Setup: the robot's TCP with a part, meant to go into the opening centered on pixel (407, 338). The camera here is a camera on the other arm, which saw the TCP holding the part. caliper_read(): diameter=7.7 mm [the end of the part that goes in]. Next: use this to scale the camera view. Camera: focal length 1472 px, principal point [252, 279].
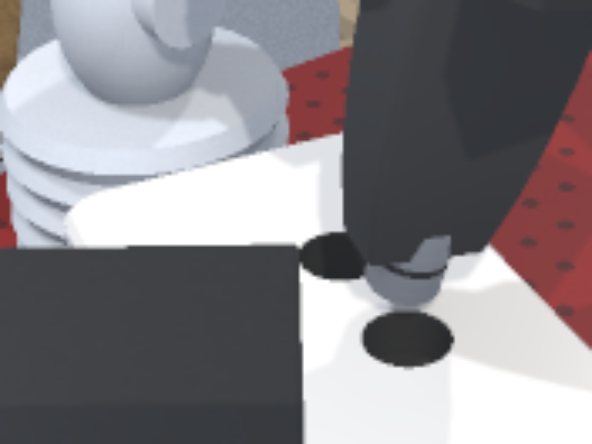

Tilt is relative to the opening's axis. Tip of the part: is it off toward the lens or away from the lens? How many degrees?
Away from the lens, 1.7°
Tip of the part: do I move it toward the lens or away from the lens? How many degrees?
Toward the lens, 1.7°
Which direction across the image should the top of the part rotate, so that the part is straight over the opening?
Left
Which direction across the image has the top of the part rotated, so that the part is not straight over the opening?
Right
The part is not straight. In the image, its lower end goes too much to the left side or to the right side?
left
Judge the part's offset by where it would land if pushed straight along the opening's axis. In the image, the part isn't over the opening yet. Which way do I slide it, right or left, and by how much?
Right, 1 mm
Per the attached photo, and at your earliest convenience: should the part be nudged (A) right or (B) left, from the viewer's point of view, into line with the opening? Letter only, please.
A
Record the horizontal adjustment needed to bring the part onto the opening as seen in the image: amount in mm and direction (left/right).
1 mm right
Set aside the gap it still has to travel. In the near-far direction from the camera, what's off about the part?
It's too far from the camera.
